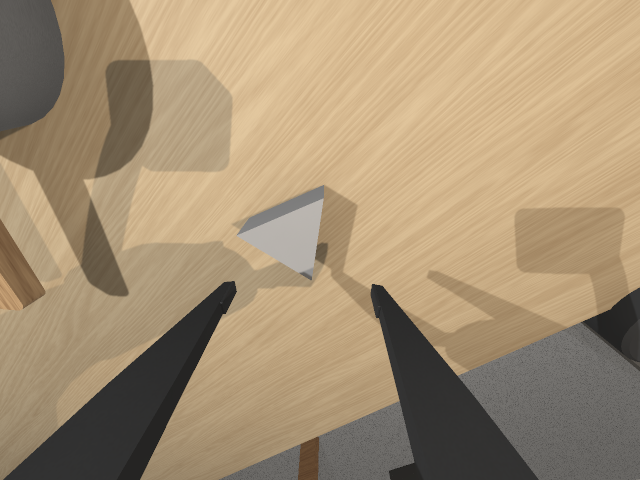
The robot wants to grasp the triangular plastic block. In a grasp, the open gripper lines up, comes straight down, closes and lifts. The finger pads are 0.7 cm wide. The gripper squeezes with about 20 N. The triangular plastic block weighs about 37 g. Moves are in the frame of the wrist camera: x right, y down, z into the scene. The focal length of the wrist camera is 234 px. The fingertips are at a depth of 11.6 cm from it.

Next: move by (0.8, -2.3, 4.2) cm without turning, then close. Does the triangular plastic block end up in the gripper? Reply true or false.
false

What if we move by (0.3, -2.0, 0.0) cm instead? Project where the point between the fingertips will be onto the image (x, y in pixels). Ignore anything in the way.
(308, 247)

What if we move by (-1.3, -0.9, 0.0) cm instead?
(276, 270)

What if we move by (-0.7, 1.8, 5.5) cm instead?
(299, 296)

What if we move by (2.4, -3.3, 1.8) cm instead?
(347, 223)

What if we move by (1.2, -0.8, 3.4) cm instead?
(325, 264)

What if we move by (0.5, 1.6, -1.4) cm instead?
(311, 331)

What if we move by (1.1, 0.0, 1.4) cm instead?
(324, 282)
